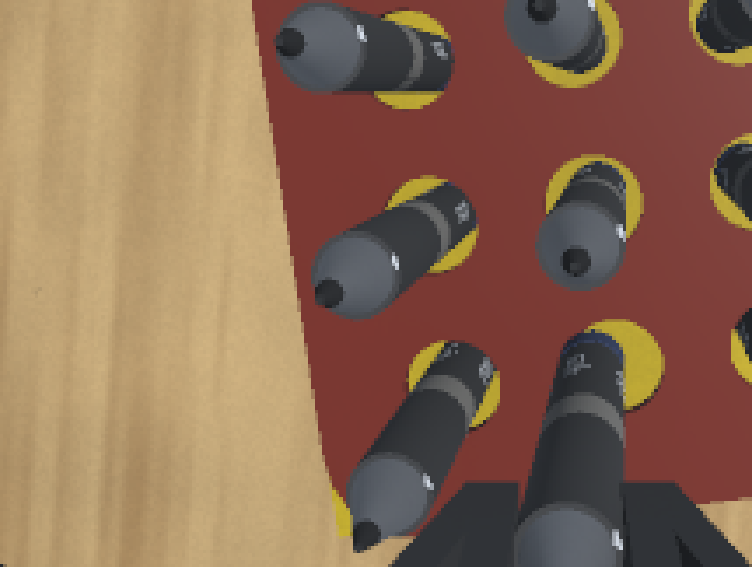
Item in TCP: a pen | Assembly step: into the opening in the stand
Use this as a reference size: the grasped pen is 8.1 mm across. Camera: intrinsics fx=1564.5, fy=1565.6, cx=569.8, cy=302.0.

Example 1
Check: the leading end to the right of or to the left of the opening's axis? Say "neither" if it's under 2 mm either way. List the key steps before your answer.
Leading end at (591, 361), opening at (614, 367)
Gap along the axis ≈ 2.9 mm
Pushed straight in, it lands at (592, 357)
Its miss has a component of 22.4 px to the left
Scale that way ≈ 8.05 px/mm
Offset = 22.4 / 8.05 = 2.8 mm
Answer: Left

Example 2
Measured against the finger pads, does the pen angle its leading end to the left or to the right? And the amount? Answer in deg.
Right, 2 degrees

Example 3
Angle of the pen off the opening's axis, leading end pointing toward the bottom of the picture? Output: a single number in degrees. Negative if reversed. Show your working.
Leading end at (591, 361)
50 mm back along its center line: (579, 455)
If it were straight, that would be at (579, 454)
The difference has a component of 1.0 px toward the bottom of the picture
At about 10.79 px/mm, that's 1.0 / 10.79 = 0.1 mm
Its back end leans asin(0.1 / 50) = 0° that way
Answer: 0

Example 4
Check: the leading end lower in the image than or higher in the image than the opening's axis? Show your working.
Leading end at (591, 361), opening at (614, 367)
Gap along the axis ≈ 2.9 mm
Pushed straight in, it lands at (592, 357)
Its miss has a component of 10.3 px toward the top of the picture
Scale that way ≈ 7.94 px/mm
Offset = 10.3 / 7.94 = 1.3 mm
Answer: Higher
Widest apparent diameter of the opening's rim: 97 px
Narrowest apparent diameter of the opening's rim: 95 px
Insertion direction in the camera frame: [0.04, -0.13, 0.99]
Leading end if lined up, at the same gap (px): (614, 371)
